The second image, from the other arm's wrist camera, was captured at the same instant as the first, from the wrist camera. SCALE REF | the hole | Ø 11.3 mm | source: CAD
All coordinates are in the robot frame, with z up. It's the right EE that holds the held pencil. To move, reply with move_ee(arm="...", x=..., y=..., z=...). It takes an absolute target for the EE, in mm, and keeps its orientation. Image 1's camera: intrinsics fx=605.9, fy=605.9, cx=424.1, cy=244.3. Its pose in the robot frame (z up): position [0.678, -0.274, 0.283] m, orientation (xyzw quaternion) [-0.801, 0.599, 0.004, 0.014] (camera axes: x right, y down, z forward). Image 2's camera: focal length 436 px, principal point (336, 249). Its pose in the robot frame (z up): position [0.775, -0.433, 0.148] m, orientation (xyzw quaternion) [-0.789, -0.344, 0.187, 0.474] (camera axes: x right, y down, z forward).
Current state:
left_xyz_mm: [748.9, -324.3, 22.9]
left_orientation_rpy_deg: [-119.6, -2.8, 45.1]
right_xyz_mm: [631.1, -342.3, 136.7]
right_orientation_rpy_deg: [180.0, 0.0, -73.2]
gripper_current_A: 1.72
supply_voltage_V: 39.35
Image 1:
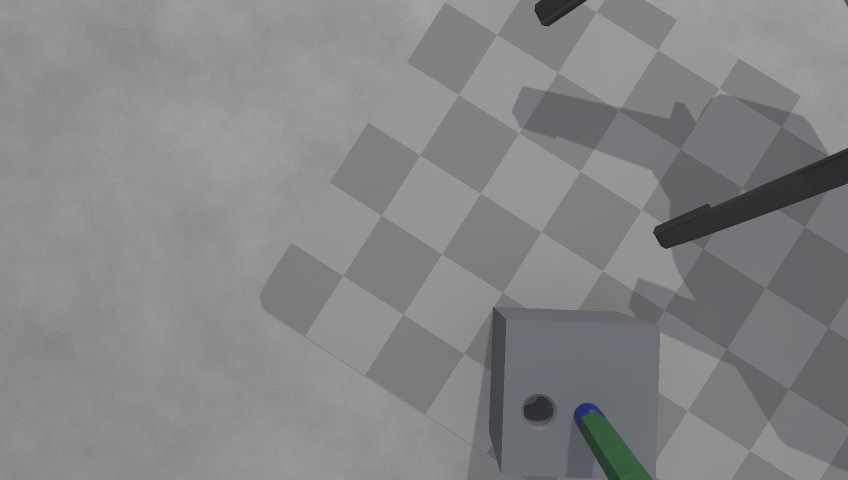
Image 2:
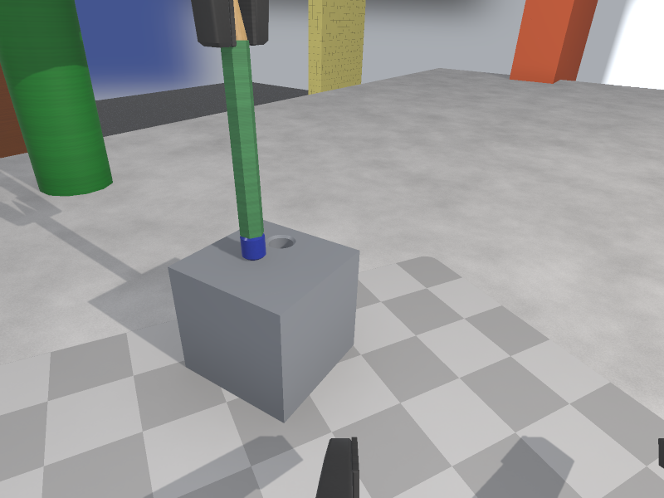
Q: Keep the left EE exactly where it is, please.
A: move_ee(arm="left", x=748.9, y=-324.3, z=22.9)

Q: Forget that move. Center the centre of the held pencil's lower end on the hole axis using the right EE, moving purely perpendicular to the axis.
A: move_ee(arm="right", x=627.1, y=-324.9, z=136.7)
